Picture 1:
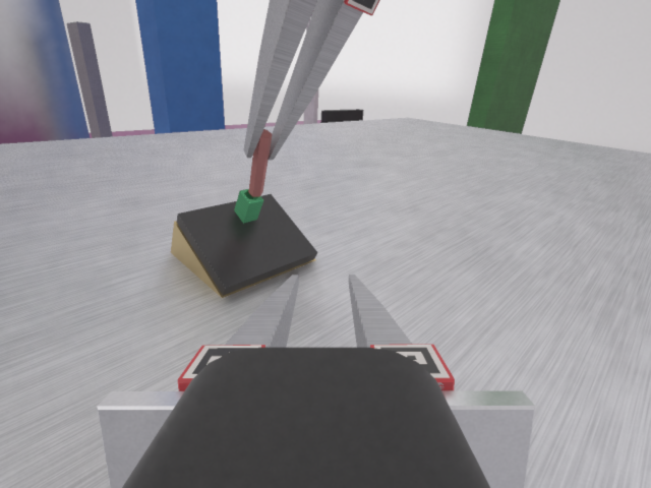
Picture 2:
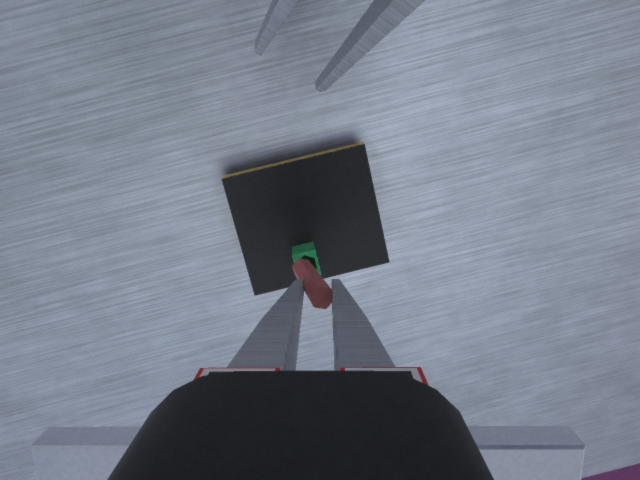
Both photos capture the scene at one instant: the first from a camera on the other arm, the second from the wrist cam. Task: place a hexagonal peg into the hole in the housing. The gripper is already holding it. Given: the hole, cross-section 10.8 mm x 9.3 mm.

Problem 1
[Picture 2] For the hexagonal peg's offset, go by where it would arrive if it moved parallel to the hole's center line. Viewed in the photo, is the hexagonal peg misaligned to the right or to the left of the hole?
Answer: Left
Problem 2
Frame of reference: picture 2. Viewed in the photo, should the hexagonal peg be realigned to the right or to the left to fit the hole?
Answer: Right
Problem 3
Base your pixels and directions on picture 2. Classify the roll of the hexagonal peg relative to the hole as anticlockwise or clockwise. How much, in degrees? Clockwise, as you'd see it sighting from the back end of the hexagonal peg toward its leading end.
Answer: Anticlockwise, 4°
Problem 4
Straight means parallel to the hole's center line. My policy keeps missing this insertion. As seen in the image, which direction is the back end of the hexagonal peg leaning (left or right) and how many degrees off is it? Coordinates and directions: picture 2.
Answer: Right, 8 degrees
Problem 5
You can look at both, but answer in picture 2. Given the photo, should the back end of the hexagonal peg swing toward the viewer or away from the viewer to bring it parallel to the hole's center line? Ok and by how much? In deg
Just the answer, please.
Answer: 0°
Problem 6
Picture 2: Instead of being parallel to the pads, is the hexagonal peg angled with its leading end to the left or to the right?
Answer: Left
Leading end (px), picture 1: (255, 192)
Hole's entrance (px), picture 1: (251, 195)
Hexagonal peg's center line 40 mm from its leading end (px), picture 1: (262, 145)
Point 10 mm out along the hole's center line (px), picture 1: (255, 184)
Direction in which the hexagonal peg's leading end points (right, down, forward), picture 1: [-0.25, 0.61, 0.75]
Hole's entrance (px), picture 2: (306, 265)
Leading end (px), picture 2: (301, 267)
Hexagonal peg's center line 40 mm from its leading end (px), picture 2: (318, 291)
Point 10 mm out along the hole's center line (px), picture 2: (307, 270)
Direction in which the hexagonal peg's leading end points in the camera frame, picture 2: [-0.21, -0.19, 0.96]
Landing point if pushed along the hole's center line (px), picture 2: (301, 266)
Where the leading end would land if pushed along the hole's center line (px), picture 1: (255, 194)
